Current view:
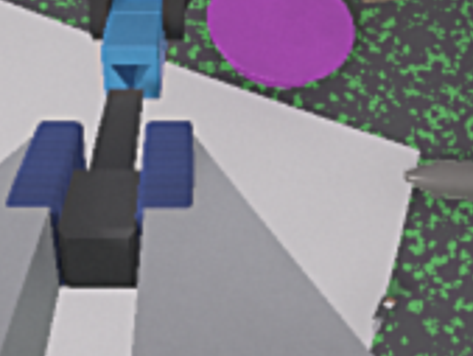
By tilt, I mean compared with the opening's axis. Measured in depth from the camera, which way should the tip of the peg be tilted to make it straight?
Toward the camera

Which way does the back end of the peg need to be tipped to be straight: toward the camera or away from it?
The back end needs to be tipped away from the camera.
